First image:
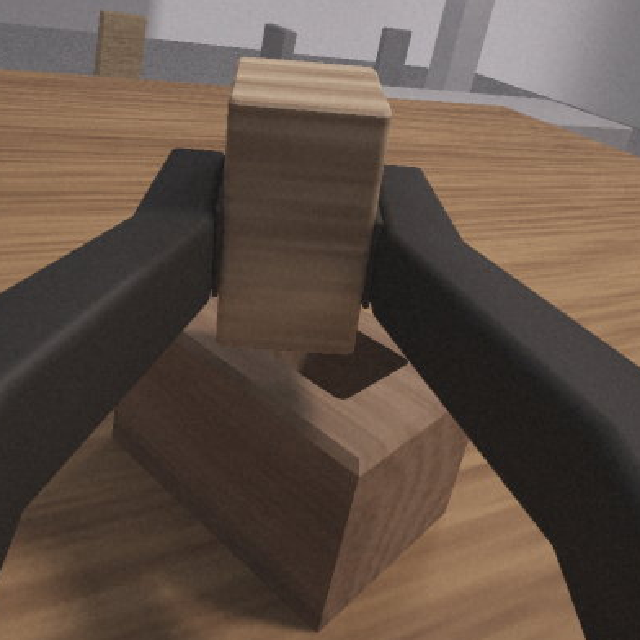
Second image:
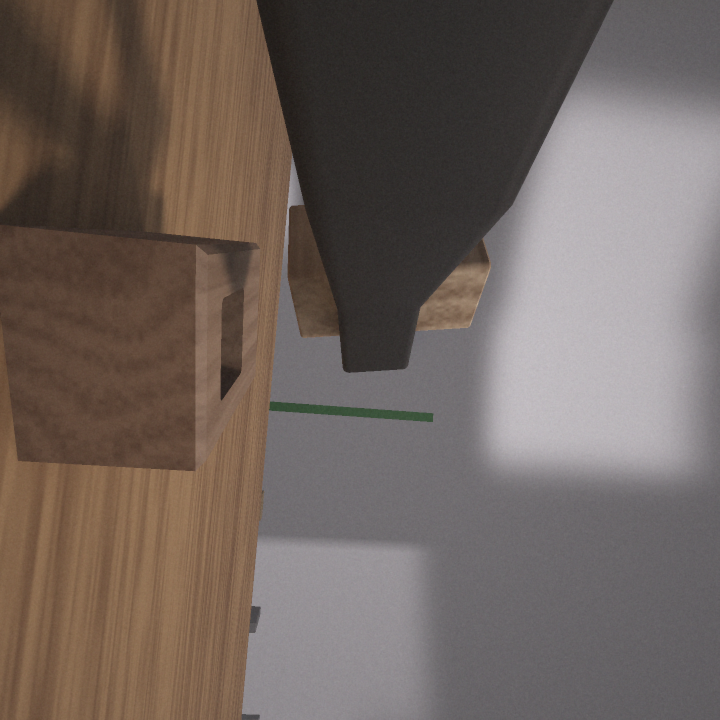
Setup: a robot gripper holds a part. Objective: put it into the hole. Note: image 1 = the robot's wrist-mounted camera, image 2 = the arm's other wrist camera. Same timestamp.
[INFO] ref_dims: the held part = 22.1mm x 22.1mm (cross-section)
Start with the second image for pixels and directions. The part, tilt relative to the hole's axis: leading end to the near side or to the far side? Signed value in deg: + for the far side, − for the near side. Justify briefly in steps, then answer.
Leading end at [295, 274]
30 mm back along its center line: [424, 266]
If it were straight, that would be at [422, 286]
The difference has a component of 1.2 px to the near side
At about 1.01 px/mm, that's 1.2 / 1.01 = 1.2 mm
Its back end leans asin(1.2 / 30) = 2° that way, so its leading end points to the far side
So: 2
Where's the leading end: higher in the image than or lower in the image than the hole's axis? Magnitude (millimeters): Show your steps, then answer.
Leading end at [295, 274], hole at [233, 340]
Gap along the axis ≈ 13.6 mm
Pushed straight in, it lands at [235, 268]
Its miss has a component of 72.1 px toward the top of the picture
Scale that way ≈ 4.31 px/mm
Offset = 72.1 / 4.31 = 16.7 mm
So: 16.7 mm higher
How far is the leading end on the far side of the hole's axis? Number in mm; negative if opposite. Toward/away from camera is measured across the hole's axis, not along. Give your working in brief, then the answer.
The second image: leading end at [295, 274], hole at [233, 340]
The first image: leading end at [285, 310], hole at [331, 351]
Let g be the gap along the axis, d the offset away from the second image's camera, and s the offset downward in the second image
s ≈ -16.7 mm
In the second image it looks 12.6 mm out along the axis: 0.98 g + 0.2 d + 0.02 s = 12.6
In the first image it looks -9.3 mm across the axis (right is positive): -0.75 d + 0.66 s = -9.3
Solving: g = 13.7 mm, d = -2.3 mm
So: -2.3
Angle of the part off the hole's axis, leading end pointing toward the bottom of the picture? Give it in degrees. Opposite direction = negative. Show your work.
Leading end at [295, 274]
30 mm back along its center line: [424, 266]
If it were straight, that would be at [422, 286]
The difference has a component of 19.4 px toward the top of the picture
At about 4.32 px/mm, that's 19.4 / 4.32 = 4.5 mm
Its back end leans asin(4.5 / 30) = 9° that way, so its leading end points toward the bottom of the picture
So: 9
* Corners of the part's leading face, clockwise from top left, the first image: [228, 272], [341, 281], [350, 355], [218, 345]
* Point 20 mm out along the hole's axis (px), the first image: [353, 259]
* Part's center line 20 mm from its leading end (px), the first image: [295, 208]
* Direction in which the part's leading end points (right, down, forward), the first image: [-0.08, 0.89, 0.45]
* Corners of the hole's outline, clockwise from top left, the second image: [221, 298], [244, 287], [241, 372], [220, 402]
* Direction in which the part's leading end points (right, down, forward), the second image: [-1.00, 0.06, -0.03]
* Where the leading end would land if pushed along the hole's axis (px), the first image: [271, 377]
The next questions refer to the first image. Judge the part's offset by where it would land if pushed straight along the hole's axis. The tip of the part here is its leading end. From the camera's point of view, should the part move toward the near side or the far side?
Toward the far side.
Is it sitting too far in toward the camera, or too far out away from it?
Too far in toward the camera
